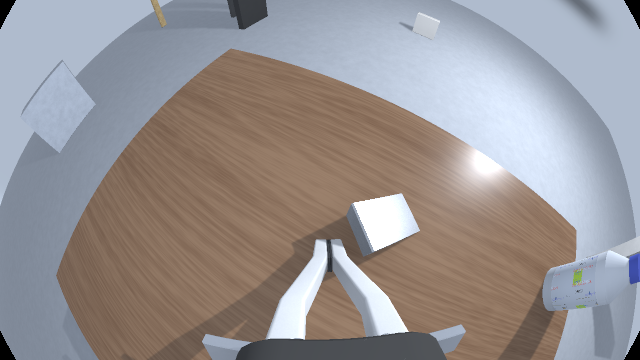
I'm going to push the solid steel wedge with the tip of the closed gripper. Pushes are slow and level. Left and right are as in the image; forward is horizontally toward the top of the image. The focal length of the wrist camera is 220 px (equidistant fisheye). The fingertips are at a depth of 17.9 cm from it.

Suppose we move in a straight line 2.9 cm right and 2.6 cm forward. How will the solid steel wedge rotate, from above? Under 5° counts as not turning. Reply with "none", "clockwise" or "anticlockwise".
clockwise
